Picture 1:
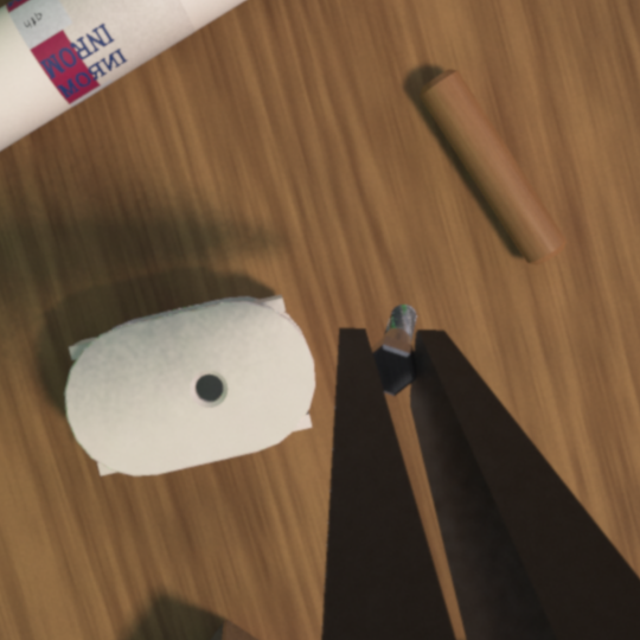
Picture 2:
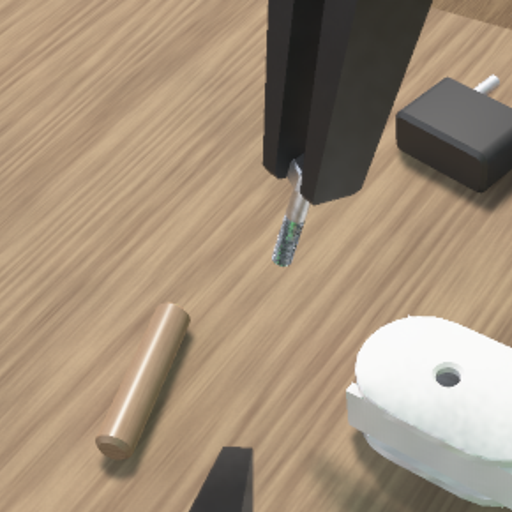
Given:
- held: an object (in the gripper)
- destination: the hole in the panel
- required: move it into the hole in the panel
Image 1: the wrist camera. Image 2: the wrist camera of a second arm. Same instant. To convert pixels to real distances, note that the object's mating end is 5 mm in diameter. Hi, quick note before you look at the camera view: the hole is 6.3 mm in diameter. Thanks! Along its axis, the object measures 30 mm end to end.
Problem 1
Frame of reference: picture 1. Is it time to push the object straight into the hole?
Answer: Not yet. Swing the object's back end 13 degrees right and 13 degrees up in the image, pivoting on its tip. Move the object 38.8 mm left and 18.0 mm down in the image. Then slide it straight in.
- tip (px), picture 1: (403, 316)
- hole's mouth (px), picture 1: (208, 389)
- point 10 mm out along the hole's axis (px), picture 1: (206, 396)
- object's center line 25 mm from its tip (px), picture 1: (391, 361)
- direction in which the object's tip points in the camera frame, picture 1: [0.21, -0.28, 0.94]
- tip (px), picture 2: (281, 259)
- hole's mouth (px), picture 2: (448, 374)
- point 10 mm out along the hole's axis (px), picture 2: (449, 348)
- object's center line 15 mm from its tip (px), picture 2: (296, 214)
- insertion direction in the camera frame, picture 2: [0.07, 0.59, 0.80]
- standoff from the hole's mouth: 25.6 mm
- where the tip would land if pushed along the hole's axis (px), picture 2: (291, 331)
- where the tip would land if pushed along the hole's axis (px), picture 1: (385, 307)
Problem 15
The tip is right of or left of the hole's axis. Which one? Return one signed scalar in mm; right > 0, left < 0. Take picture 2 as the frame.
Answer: -39.1
